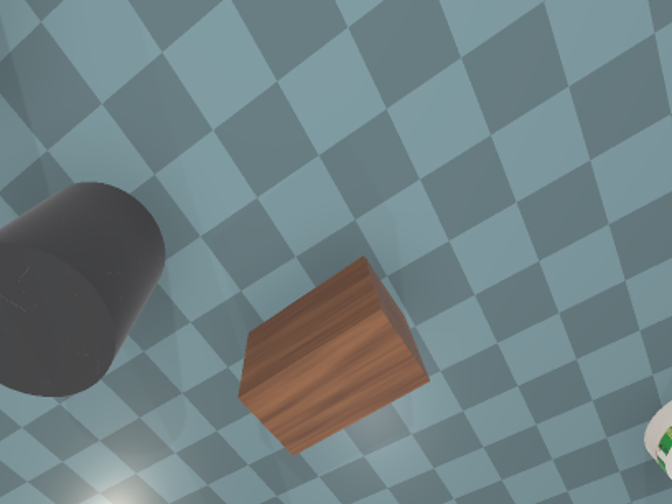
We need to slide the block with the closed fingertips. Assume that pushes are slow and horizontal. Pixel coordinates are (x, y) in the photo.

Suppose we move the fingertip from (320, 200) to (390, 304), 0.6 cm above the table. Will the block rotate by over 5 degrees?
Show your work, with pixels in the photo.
In the photo, it goes mostly down.
The center of mass is at (329, 354). Projected to the push's height, it's at (326, 329).
The push's line passes right of the center of mass.
Pushing down, right of the center of mass, turns it clockwise.
Answer: Yes.
